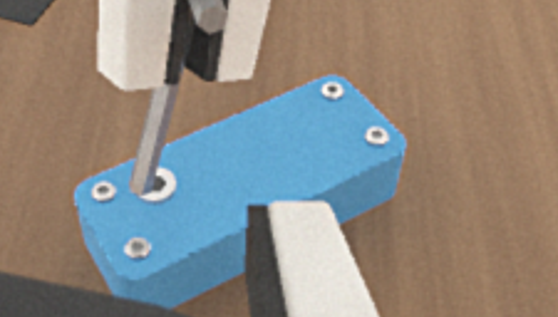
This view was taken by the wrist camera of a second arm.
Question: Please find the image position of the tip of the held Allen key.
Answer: [139, 189]
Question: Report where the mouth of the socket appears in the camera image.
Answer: [154, 183]
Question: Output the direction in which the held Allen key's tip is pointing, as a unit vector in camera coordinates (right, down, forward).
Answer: [-0.22, 0.82, 0.53]
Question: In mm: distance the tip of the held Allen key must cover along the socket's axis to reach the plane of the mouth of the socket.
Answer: 9.6 mm
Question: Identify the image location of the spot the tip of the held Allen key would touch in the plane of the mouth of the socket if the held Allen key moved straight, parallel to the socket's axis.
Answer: [144, 220]
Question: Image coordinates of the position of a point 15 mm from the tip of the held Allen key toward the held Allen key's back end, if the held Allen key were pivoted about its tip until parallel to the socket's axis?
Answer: [132, 133]
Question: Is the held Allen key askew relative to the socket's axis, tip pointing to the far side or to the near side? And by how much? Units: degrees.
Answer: near side, 12.4°
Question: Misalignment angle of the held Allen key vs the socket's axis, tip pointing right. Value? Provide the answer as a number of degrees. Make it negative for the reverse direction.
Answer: -17.1
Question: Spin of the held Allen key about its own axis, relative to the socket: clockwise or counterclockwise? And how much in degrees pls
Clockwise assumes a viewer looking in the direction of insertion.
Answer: Unclear from this view: somewhere between 29.0° clockwise and 4.0° counterclockwise. A closer look or another angle would help.
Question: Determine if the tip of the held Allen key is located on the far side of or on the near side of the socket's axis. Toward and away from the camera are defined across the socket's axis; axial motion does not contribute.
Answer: near side
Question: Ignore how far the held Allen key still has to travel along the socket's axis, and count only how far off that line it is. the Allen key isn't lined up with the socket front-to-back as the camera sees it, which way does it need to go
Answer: back, away from the camera
